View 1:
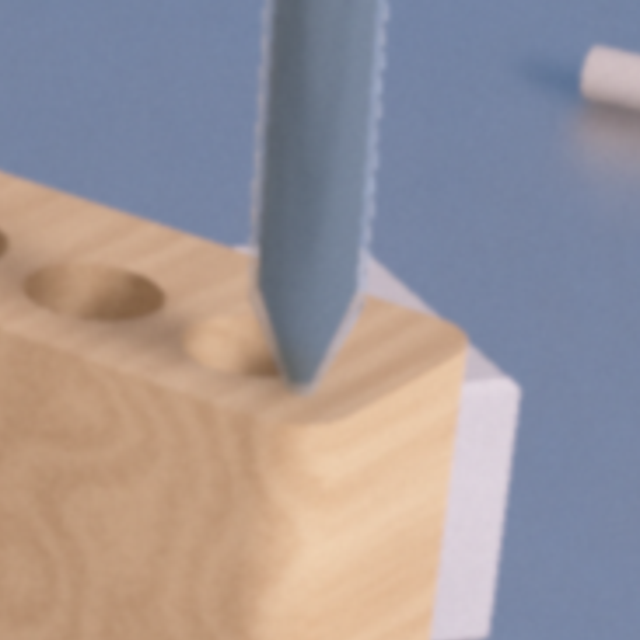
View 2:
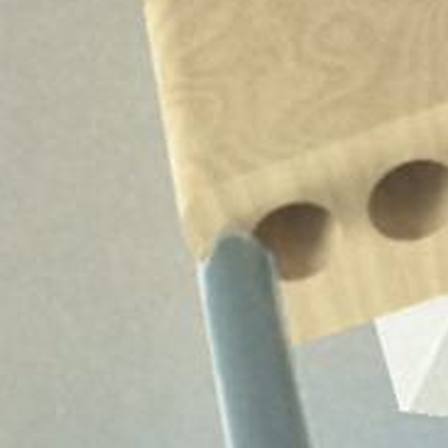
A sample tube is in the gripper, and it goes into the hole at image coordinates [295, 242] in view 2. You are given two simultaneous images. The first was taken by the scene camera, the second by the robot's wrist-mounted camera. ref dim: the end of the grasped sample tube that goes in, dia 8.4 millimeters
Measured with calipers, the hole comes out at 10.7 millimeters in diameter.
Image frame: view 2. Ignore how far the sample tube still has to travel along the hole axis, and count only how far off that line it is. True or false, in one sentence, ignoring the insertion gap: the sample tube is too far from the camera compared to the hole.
False, it is not too far from the camera.
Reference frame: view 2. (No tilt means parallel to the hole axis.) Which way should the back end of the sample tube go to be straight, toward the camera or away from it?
Away from the camera, by 4.1°.
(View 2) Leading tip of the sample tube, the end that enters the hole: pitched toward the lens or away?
Away
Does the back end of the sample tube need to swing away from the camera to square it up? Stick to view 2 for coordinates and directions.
Yes
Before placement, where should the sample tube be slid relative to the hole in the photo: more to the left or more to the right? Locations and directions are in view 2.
It should be slid more to the right.
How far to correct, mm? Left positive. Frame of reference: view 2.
-7.1 mm
